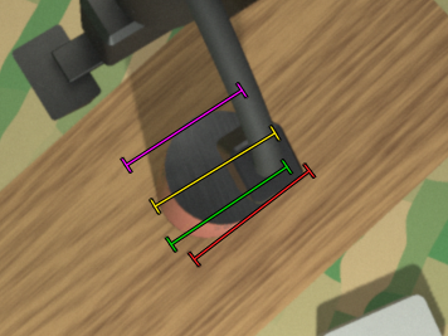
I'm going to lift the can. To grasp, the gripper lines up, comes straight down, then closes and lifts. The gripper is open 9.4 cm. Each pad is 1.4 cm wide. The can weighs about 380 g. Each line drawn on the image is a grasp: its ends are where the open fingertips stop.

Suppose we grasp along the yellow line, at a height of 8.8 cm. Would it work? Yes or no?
Yes
